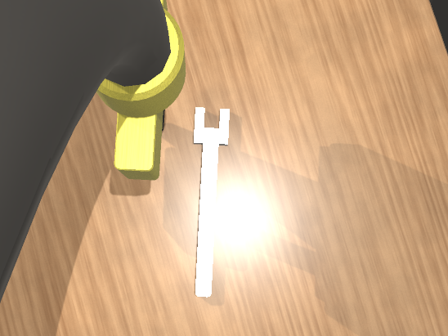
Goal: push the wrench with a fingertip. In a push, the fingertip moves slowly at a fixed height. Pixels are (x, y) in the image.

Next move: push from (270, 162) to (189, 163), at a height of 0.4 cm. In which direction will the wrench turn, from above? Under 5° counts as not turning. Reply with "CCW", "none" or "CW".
CCW
